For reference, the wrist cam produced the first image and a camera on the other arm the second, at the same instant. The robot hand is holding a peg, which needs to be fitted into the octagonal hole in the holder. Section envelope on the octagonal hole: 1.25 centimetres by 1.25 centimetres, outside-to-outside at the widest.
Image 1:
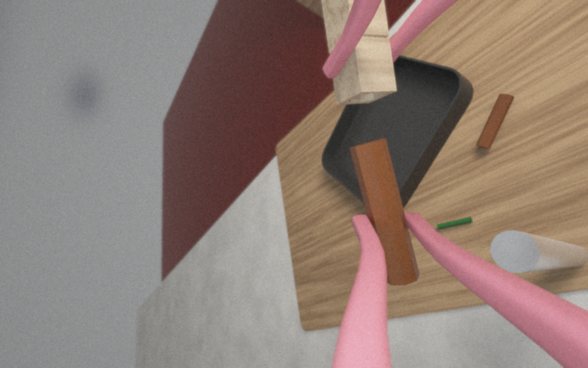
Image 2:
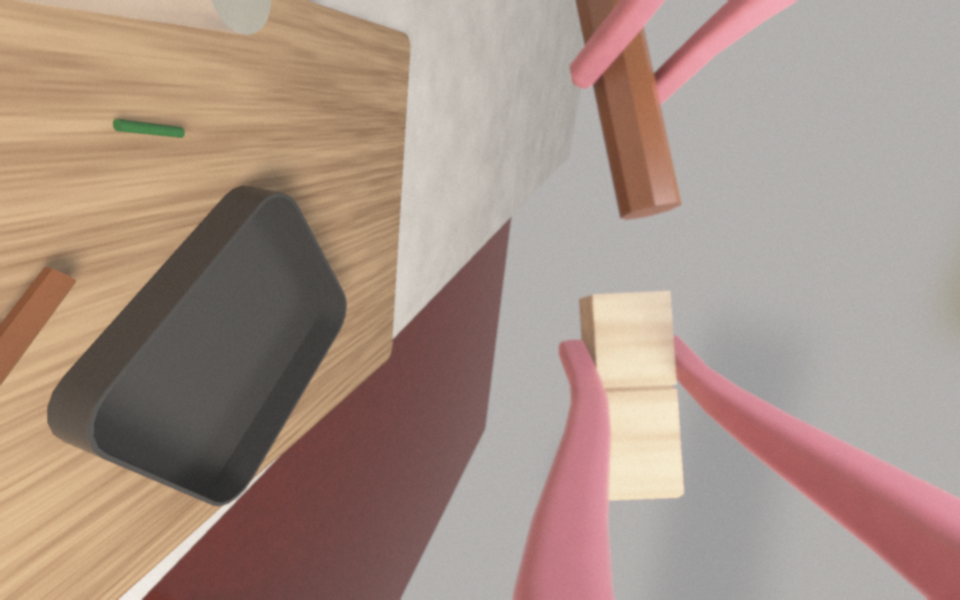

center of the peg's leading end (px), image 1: (367, 143)
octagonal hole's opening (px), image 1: (365, 98)
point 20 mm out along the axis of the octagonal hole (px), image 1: (372, 149)
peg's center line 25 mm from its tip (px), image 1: (384, 208)
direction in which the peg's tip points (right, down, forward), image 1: [-0.27, -0.96, -0.09]
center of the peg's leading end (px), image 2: (650, 211)
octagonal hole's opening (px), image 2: (621, 295)
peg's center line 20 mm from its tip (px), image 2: (632, 123)
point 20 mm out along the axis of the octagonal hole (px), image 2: (615, 208)
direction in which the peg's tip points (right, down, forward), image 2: [0.18, 0.98, -0.05]
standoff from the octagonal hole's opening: 18 mm
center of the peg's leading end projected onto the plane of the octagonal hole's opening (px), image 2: (655, 292)
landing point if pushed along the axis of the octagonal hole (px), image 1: (360, 94)
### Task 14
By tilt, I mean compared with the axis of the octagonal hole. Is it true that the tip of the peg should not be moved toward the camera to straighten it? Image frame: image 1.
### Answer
Yes
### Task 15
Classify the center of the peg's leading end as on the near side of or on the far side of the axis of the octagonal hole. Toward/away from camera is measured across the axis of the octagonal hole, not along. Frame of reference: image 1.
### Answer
near side
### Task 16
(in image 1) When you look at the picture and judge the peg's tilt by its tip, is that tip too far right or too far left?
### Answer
The tip is too far left.
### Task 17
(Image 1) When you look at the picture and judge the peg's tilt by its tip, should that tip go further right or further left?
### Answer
The tip should go further right.
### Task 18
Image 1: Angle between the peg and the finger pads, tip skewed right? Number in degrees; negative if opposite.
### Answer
-12
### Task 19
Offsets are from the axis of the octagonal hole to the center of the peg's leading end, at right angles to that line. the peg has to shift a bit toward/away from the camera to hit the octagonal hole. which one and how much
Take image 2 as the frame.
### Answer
away, 3 mm
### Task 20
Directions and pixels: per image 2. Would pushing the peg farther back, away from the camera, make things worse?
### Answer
No
